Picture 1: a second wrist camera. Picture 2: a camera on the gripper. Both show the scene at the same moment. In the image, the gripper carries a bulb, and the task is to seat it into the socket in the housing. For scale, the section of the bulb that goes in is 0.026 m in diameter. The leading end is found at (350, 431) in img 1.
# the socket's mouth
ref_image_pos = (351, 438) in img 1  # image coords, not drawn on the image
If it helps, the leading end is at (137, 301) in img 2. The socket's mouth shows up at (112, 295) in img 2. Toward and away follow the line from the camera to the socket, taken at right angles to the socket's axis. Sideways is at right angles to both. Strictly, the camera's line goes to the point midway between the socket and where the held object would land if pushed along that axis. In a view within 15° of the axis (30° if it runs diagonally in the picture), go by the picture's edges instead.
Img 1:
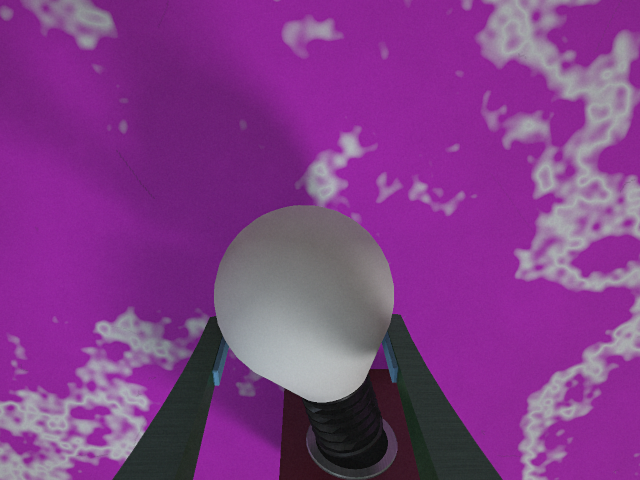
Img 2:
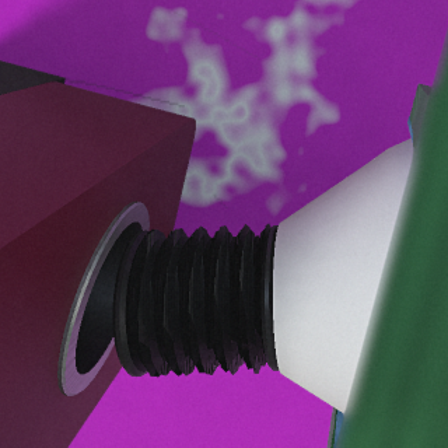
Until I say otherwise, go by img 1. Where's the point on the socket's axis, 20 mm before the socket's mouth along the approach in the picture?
(354, 396)

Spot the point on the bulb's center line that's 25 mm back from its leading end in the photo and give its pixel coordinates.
(332, 377)

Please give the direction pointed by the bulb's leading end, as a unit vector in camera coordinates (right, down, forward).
[0.28, 0.90, 0.34]

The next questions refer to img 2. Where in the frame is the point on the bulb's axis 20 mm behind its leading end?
(249, 297)

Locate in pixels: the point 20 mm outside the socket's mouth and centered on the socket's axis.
(219, 323)

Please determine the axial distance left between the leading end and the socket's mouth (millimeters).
5.1

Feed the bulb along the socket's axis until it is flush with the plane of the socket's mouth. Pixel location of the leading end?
(110, 294)

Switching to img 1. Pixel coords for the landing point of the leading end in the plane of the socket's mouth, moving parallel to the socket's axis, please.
(349, 441)

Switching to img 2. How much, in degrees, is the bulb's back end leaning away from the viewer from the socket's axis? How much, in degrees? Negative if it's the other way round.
-7.3

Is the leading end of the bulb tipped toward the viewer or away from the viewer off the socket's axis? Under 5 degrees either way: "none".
away

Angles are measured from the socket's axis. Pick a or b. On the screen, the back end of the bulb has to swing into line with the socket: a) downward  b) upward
a

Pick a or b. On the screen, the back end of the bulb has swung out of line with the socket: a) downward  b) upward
b

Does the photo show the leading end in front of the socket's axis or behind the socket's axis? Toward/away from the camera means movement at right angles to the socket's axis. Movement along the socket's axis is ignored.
in front

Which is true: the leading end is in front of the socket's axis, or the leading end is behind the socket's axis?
in front
